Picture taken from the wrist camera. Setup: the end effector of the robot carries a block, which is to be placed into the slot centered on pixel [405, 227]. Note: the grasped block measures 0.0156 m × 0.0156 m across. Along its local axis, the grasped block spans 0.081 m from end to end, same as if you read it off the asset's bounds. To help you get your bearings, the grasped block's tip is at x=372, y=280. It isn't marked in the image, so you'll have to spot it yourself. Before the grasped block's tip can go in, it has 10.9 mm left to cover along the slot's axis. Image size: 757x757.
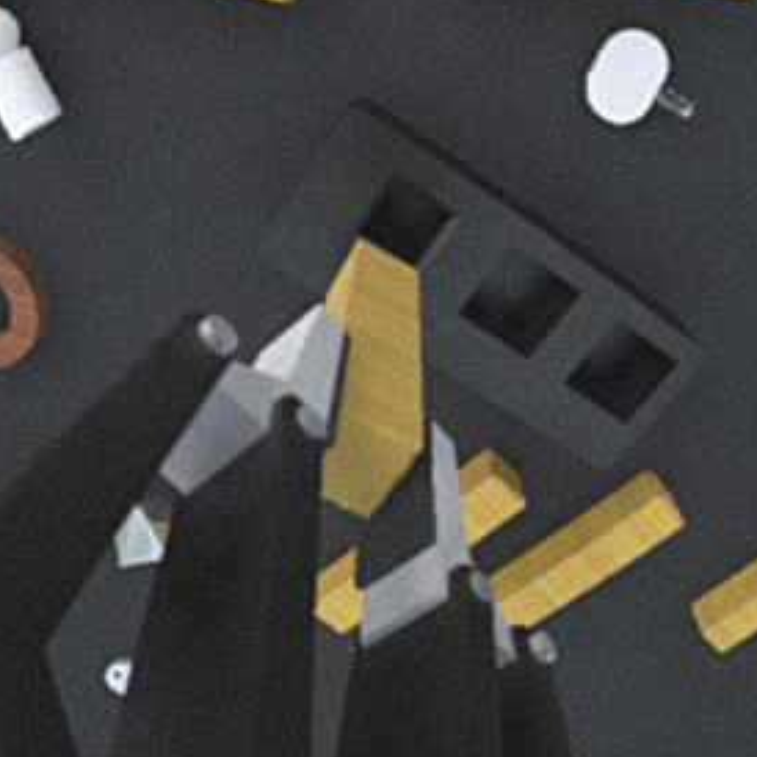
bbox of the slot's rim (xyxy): [359, 181, 452, 271]
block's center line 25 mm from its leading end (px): x=367, y=321
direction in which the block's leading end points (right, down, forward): [0.02, -0.42, 0.91]
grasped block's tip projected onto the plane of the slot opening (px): x=374, y=266

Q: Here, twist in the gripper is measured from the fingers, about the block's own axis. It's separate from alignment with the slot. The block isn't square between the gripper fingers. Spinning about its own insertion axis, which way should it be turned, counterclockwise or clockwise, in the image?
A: clockwise

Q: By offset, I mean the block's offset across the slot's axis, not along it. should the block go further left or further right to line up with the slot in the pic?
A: further right

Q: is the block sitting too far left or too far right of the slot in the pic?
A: too far left

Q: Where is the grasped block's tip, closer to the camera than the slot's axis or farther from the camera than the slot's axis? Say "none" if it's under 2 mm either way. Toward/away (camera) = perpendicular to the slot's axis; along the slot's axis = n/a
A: farther

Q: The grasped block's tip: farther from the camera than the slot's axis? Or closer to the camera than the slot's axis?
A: farther

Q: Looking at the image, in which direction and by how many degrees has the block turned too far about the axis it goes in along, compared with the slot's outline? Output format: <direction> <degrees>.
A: counterclockwise 4
